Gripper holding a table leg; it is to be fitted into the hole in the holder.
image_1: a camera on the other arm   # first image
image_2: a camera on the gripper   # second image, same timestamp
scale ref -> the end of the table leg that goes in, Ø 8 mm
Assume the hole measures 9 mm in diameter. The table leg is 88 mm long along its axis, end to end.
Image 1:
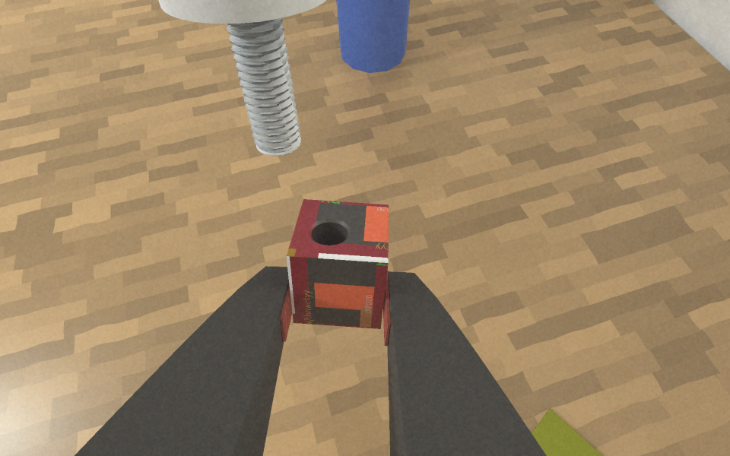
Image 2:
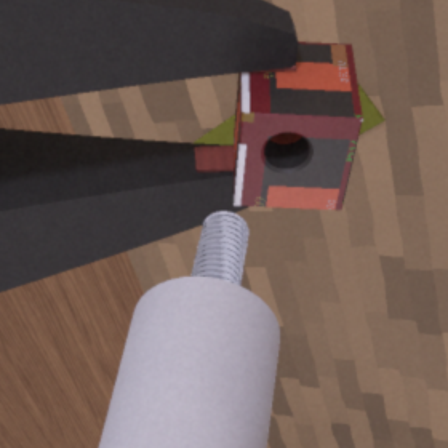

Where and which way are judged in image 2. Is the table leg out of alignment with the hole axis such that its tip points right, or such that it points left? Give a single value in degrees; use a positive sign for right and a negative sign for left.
7

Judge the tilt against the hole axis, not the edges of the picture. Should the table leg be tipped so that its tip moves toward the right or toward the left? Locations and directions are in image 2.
Its tip should move toward the left.

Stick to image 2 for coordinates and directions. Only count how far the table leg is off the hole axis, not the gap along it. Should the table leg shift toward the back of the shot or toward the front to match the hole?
Toward the back

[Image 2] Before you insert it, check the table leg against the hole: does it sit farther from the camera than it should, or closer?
Closer

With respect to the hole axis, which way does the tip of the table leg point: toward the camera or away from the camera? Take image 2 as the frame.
Away

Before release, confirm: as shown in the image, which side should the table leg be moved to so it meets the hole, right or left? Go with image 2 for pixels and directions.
Right
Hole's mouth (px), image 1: (329, 231)
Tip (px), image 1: (278, 143)
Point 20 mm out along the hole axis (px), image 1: (328, 158)
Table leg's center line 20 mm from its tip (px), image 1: (254, 21)
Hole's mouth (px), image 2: (286, 153)
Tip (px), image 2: (225, 228)
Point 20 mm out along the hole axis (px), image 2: (291, 225)
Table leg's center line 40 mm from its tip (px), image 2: (189, 419)
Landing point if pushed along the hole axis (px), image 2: (226, 119)
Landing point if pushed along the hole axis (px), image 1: (290, 264)
